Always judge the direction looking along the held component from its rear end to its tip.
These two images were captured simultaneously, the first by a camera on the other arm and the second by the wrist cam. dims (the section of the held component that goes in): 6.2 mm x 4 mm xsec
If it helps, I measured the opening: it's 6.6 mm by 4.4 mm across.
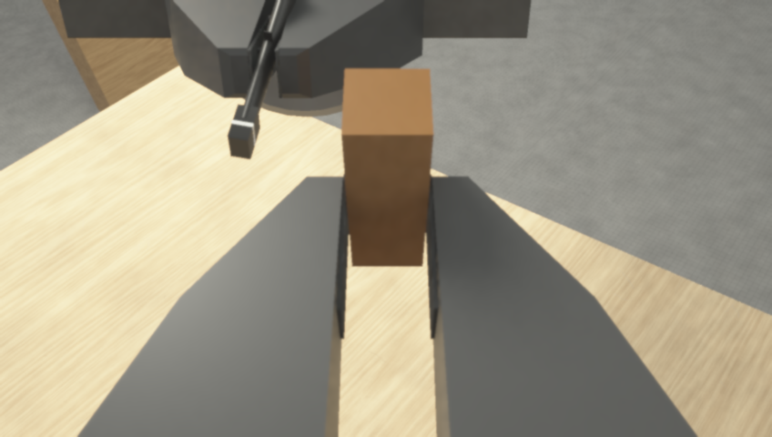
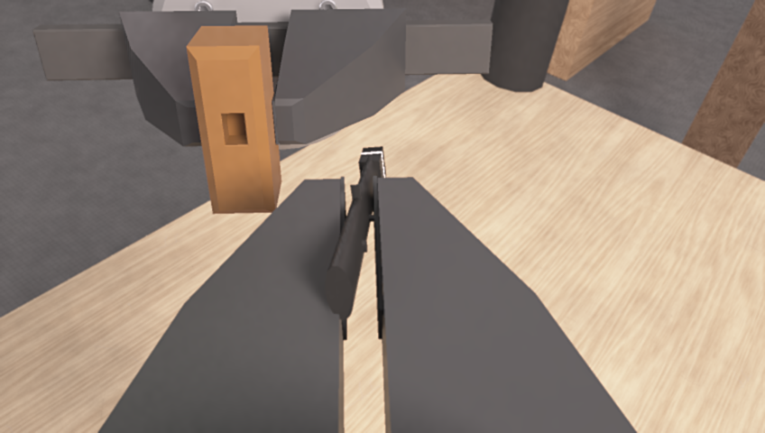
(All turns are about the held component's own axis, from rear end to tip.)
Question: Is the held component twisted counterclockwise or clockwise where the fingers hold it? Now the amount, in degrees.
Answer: counterclockwise, 6°

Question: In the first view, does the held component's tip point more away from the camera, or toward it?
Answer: toward
